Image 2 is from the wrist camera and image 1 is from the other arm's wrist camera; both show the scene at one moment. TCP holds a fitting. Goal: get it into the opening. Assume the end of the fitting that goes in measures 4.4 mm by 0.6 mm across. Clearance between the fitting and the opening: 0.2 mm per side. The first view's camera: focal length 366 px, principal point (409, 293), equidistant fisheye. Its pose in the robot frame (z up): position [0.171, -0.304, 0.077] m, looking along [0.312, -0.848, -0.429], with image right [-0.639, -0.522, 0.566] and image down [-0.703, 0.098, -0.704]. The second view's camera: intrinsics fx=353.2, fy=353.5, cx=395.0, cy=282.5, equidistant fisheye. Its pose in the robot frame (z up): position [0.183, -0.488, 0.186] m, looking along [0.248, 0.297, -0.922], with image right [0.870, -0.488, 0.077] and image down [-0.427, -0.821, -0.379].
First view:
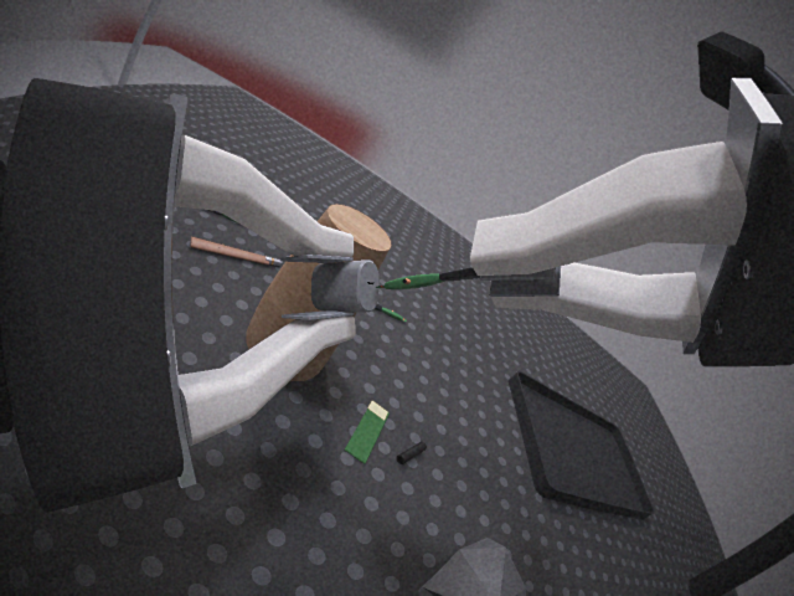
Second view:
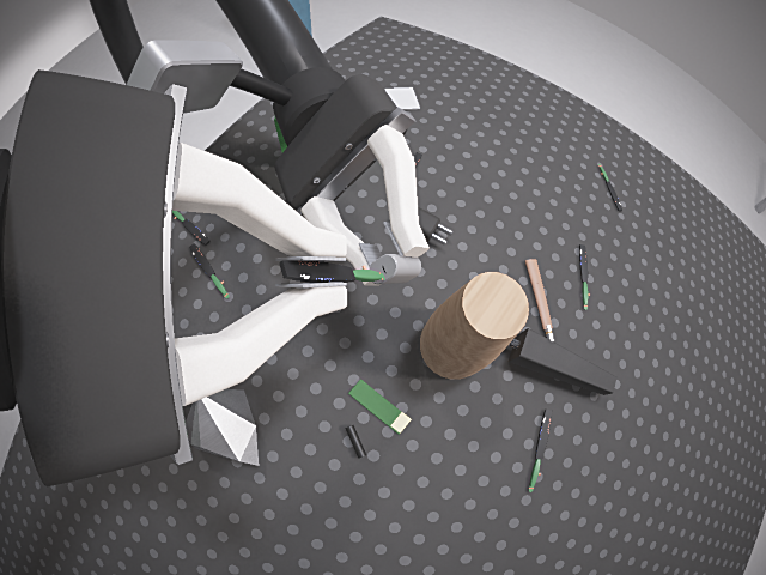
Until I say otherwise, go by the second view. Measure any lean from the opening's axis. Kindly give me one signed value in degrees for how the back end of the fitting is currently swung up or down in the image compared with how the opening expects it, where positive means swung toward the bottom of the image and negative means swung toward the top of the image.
-3°
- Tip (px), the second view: (384, 276)
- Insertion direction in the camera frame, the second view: [0.56, -0.03, 0.83]
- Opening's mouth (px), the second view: (383, 269)
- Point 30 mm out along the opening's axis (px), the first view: (437, 281)

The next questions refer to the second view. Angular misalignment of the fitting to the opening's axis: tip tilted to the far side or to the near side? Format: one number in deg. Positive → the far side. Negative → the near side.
5

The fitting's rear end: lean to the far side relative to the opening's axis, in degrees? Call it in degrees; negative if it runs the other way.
-5
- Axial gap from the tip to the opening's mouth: 0.4 mm
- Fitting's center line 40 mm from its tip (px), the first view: (467, 274)
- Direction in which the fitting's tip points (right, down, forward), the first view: [-0.85, 0.11, 0.52]
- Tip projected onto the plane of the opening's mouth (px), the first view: (376, 287)
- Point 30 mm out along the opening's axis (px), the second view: (348, 269)

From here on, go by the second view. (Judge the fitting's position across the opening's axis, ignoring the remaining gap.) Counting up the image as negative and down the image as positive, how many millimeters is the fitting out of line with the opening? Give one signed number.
+4.0 mm

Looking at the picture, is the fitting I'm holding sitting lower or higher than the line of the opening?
lower
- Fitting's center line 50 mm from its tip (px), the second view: (326, 272)
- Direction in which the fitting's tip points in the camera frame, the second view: [0.48, 0.02, 0.88]

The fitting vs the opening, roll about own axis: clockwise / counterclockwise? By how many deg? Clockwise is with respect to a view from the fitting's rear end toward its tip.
Hard to tell from this view: probably between 22° clockwise and 14° counterclockwise. A closer look or another angle would help.
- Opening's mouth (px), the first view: (370, 283)
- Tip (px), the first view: (377, 287)
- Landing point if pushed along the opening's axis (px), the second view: (384, 276)

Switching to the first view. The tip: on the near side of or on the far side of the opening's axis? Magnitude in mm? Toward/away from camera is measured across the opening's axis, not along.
Far side, 3.6 mm

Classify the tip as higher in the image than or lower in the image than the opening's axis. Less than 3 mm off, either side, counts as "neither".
neither
